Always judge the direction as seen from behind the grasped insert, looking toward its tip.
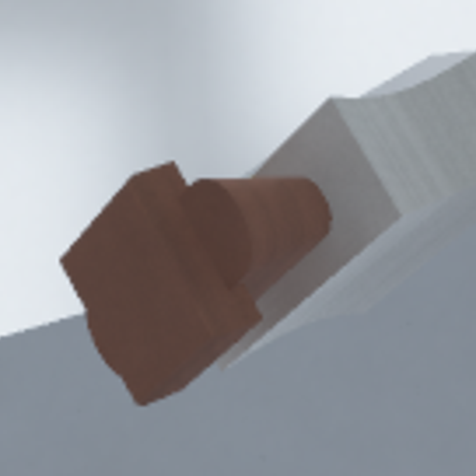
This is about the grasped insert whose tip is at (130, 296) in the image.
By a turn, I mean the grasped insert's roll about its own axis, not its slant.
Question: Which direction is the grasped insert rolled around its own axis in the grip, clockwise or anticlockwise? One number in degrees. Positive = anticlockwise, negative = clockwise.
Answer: -28.1
